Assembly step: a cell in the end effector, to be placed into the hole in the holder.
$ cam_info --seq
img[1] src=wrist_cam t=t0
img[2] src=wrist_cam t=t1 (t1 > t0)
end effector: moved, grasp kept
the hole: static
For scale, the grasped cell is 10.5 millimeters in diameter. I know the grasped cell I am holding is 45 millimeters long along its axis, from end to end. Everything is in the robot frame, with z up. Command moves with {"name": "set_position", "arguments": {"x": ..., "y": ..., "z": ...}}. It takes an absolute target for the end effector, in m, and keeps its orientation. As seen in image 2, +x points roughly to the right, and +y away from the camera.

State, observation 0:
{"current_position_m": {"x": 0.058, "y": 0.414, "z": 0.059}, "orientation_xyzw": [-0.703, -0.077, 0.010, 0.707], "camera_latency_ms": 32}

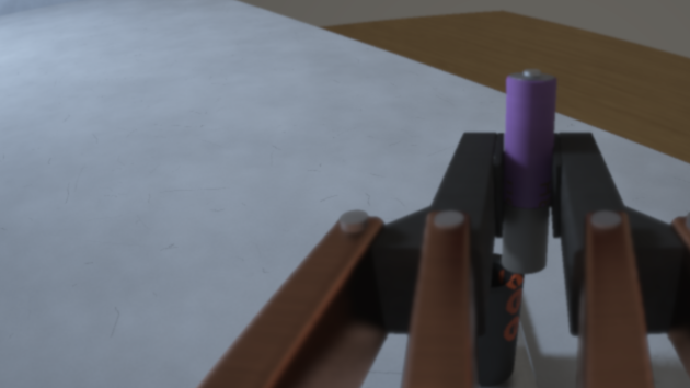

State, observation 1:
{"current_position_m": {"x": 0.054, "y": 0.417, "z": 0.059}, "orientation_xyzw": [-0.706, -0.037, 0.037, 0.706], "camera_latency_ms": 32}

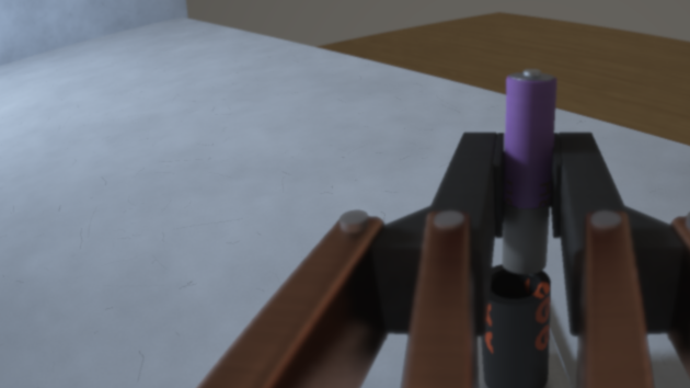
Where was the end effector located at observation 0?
{"x": 0.058, "y": 0.414, "z": 0.059}
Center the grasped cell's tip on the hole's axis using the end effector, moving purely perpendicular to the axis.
{"name": "set_position", "arguments": {"x": 0.052, "y": 0.412, "z": 0.059}}
